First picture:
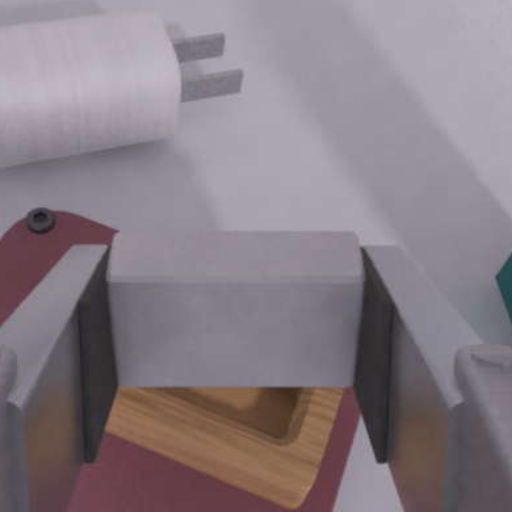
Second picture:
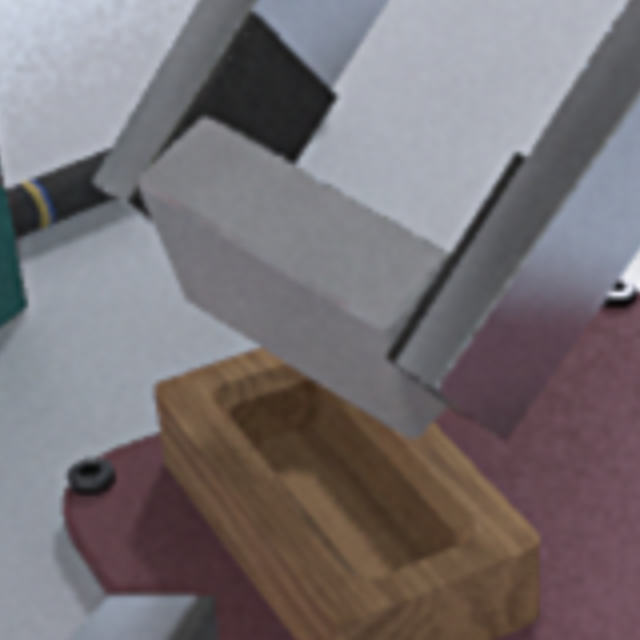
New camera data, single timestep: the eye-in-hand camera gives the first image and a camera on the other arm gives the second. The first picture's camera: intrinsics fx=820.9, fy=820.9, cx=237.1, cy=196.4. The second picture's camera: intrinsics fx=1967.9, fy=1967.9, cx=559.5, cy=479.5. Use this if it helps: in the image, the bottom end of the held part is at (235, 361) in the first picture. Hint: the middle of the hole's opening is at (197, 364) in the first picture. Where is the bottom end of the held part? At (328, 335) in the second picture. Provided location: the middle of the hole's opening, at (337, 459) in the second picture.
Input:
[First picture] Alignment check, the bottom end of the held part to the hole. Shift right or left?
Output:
Left
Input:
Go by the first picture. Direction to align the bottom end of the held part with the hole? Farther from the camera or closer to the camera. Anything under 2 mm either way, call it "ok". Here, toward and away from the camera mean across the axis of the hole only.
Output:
Farther
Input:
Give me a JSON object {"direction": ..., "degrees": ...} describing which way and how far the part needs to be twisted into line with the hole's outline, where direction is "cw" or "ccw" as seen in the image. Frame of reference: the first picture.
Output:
{"direction": "cw", "degrees": 20}
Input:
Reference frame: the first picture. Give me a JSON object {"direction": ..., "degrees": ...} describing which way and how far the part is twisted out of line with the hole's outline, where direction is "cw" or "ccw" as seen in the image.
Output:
{"direction": "ccw", "degrees": 20}
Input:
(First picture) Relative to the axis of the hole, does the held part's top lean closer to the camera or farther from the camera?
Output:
Farther
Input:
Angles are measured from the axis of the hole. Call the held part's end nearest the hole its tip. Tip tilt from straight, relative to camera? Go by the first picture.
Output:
17° toward the camera.
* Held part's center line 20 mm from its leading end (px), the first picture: (235, 262)
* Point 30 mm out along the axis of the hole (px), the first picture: (214, 271)
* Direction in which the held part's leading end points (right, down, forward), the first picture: [0.00, 0.83, 0.56]
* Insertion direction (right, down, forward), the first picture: [-0.12, 0.61, 0.78]
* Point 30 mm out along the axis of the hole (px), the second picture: (319, 242)
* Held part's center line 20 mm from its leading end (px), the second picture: (293, 226)
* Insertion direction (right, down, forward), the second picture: [-0.01, 0.77, 0.63]
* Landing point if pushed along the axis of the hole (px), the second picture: (335, 420)
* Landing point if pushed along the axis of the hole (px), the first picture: (226, 394)
